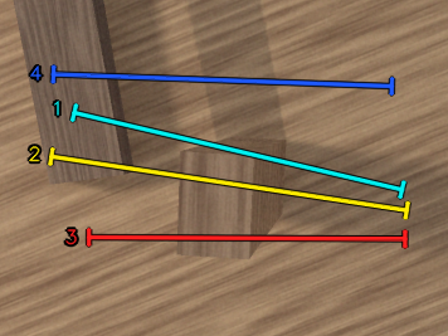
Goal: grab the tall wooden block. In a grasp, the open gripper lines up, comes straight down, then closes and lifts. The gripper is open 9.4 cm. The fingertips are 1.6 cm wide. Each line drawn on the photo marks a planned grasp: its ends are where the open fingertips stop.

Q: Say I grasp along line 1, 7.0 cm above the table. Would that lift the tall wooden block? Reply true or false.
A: true
